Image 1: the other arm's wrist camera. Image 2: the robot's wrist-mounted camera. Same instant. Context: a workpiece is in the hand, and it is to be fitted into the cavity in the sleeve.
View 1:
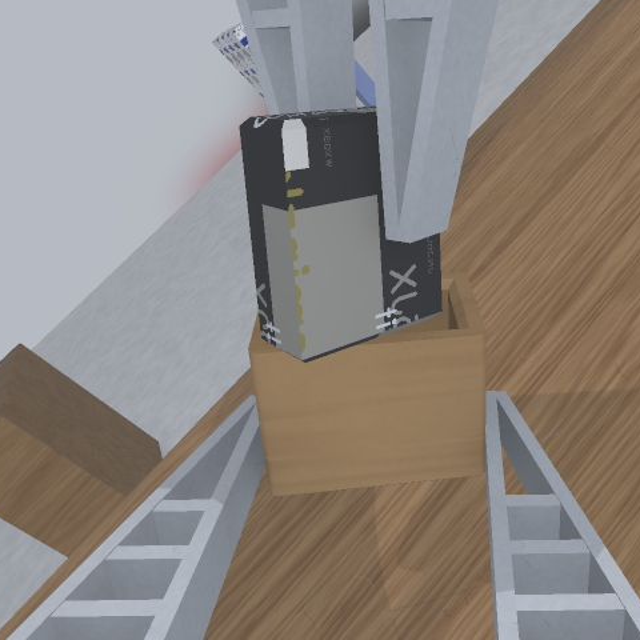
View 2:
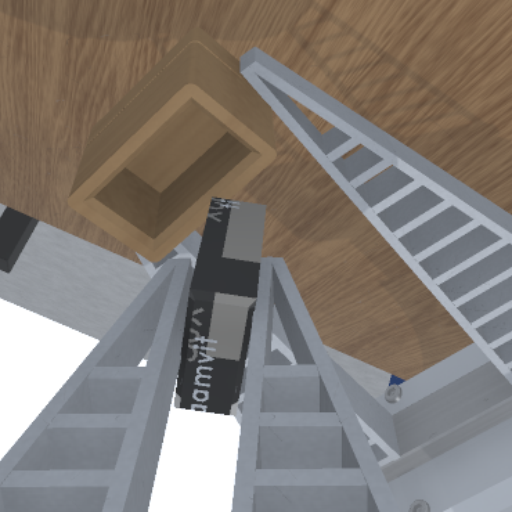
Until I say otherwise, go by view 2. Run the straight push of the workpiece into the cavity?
Not yet. Swing the workpiece's back end 5.8° to the right and 5.5° further from the camera, pivoting on its leading end. Twist it 35.9° clockwise, as seen from its back end. Shift the workpiece 10.6 mm to the left and 10.6 mm nearer to the camera. Then slide it straight in.
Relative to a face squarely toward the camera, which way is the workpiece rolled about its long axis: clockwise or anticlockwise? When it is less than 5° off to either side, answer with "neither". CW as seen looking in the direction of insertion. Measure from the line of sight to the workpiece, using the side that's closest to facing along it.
neither
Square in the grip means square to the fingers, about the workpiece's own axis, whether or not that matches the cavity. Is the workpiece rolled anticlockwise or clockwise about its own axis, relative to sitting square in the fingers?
Clockwise
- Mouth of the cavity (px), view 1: (367, 308)
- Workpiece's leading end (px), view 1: (355, 331)
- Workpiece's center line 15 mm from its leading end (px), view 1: (347, 210)
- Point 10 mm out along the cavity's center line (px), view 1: (363, 244)
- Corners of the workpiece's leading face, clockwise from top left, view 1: (272, 345), (397, 305), (432, 318), (305, 363)
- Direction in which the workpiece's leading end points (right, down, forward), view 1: [0.03, 0.97, 0.25]
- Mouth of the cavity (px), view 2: (171, 178)
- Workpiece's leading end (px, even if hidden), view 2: (231, 250)
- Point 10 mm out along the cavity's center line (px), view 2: (166, 214)
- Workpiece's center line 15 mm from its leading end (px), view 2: (221, 306)
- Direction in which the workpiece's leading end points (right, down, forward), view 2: [0.02, -0.37, 0.93]
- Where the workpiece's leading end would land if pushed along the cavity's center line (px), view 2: (231, 232)
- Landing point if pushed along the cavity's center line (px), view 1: (358, 366)
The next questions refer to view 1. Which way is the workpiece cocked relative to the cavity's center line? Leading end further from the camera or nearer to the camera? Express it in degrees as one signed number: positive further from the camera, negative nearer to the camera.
-7.9
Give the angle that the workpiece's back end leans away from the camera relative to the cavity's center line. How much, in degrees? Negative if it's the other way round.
7.9
